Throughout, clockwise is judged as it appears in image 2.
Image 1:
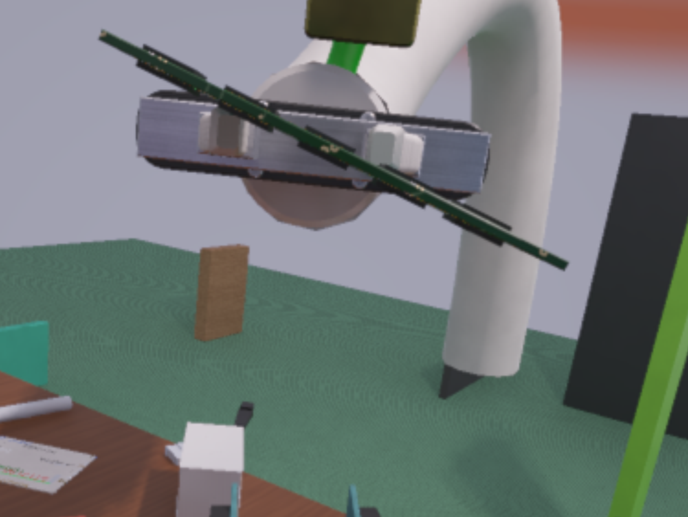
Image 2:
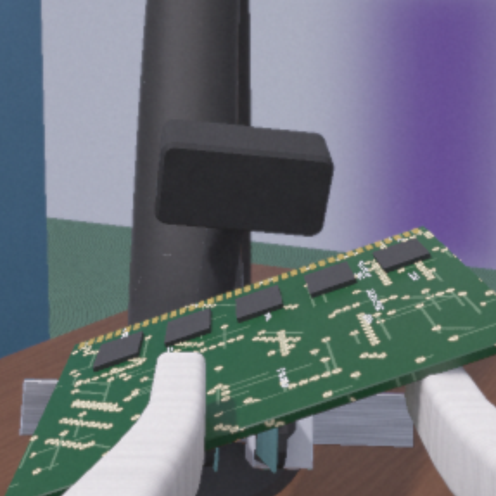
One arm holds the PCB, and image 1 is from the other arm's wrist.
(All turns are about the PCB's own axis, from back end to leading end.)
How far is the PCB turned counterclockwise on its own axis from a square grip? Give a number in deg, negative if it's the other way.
+19
